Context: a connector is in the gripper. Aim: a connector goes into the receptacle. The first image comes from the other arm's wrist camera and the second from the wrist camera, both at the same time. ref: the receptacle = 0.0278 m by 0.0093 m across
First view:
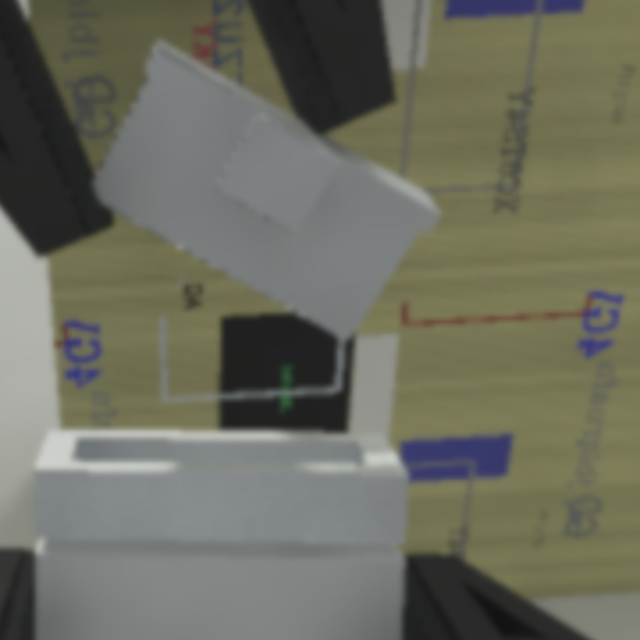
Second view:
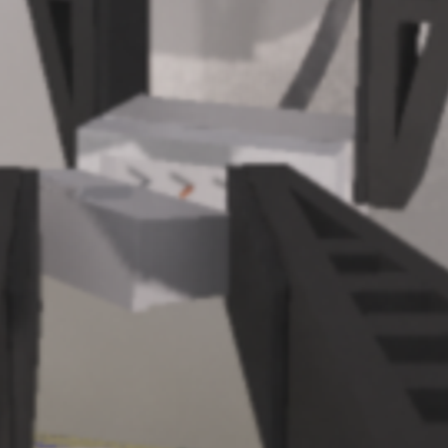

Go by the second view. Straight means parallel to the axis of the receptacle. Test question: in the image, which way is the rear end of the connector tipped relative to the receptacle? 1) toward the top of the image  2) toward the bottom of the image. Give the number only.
1
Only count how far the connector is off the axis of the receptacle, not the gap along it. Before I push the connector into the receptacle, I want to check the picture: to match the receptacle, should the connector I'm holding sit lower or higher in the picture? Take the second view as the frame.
lower
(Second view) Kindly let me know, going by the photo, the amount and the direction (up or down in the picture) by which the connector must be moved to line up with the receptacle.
Down, 2 mm
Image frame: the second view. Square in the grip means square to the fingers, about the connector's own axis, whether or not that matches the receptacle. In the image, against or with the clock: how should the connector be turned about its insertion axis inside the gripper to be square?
against the clock
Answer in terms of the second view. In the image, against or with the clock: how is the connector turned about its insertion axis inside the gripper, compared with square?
with the clock
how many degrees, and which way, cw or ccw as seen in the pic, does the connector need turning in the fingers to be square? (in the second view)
10° ccw
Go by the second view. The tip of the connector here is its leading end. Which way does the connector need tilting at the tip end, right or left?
Left
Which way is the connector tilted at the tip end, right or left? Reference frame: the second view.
Right
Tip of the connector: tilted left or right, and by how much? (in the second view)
Right by 29°
